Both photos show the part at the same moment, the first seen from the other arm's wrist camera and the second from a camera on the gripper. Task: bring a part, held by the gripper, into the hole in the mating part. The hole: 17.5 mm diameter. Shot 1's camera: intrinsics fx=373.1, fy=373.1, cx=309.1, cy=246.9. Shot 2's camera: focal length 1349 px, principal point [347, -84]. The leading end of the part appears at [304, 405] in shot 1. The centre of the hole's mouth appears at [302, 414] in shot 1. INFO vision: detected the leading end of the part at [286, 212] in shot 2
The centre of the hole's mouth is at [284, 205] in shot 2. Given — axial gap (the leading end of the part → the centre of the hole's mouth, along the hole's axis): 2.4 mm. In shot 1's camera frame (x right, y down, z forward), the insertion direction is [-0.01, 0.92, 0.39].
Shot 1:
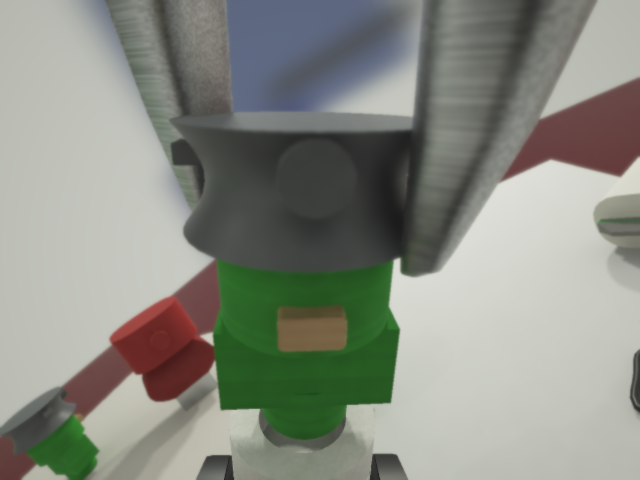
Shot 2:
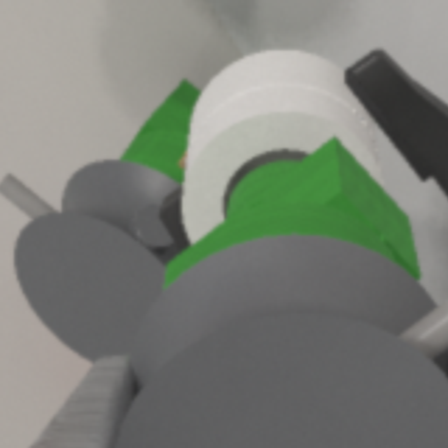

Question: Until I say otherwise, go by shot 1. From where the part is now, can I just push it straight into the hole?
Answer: Yes. It's lined up and straight, so slide it straight in.
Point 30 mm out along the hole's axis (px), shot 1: [303, 280]
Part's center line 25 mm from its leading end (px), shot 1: [305, 294]
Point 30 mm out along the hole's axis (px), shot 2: [288, 326]
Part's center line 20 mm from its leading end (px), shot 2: [289, 290]
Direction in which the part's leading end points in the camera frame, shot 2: [-0.06, -0.28, 0.96]
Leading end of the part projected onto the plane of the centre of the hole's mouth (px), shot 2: [286, 203]
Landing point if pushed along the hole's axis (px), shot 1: [304, 414]
